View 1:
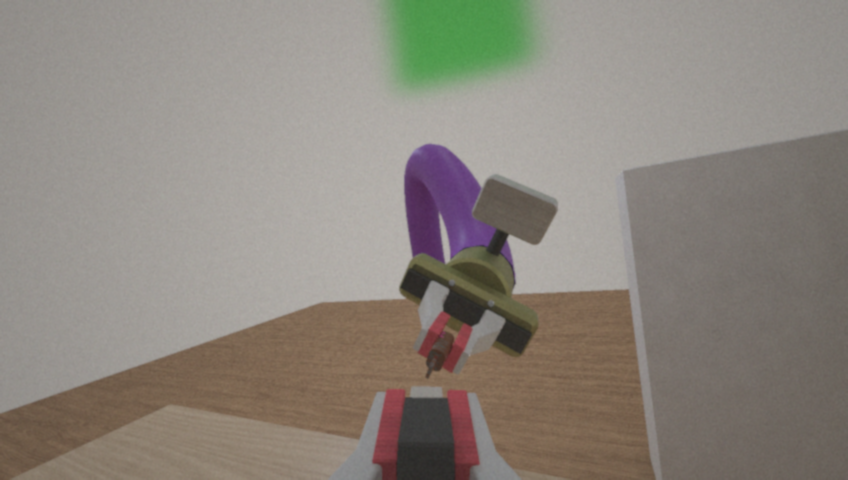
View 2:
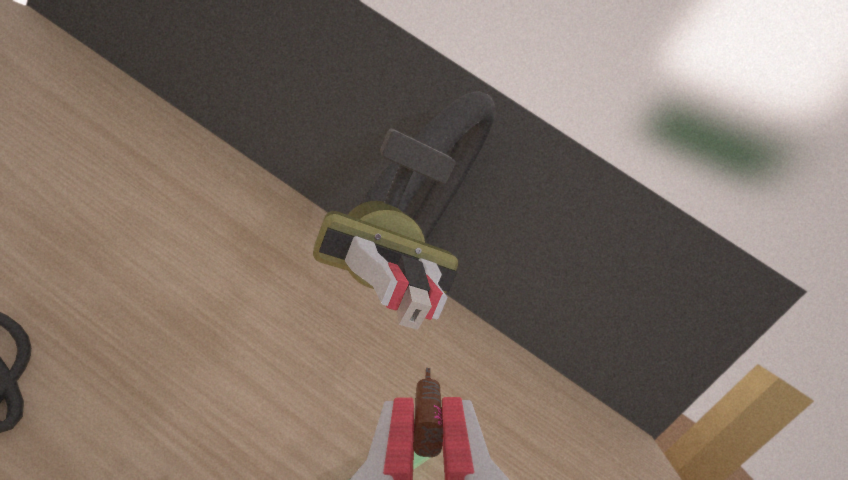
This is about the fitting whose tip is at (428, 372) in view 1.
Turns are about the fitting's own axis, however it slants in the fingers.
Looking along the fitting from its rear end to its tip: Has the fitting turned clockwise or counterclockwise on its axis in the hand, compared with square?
clockwise

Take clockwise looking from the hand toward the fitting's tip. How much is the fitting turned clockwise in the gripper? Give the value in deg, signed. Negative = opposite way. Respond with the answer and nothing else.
5.8

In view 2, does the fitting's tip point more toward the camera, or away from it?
away

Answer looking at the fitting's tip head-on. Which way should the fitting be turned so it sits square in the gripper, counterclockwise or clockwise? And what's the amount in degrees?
clockwise, 5.8 degrees

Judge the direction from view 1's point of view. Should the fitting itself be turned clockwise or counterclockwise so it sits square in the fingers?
clockwise
